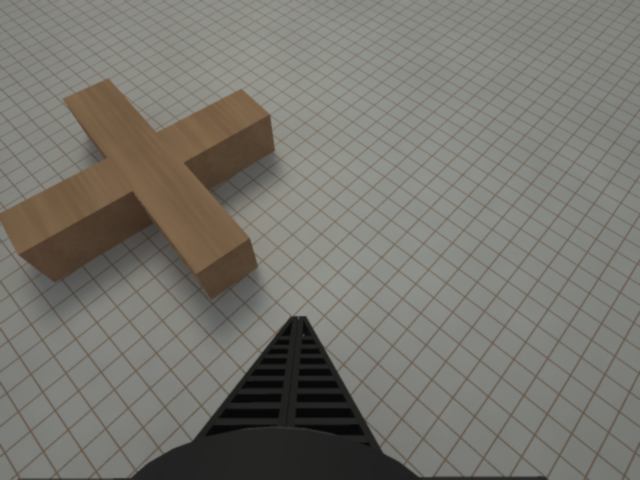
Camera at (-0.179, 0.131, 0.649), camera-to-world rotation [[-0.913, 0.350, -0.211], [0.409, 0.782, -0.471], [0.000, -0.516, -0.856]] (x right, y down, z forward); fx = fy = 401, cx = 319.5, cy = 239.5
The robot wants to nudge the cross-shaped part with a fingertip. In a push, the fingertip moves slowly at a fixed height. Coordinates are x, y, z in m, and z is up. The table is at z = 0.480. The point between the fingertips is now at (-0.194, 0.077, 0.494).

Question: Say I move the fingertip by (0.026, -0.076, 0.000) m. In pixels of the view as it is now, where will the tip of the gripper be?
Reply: (186, 203)

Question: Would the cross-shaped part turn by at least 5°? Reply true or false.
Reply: false

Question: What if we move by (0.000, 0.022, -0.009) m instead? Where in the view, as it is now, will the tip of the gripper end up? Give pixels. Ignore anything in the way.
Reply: (321, 379)

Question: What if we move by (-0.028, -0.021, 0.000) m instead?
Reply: (338, 255)

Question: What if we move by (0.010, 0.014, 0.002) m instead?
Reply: (288, 363)

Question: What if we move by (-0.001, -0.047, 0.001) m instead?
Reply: (261, 230)
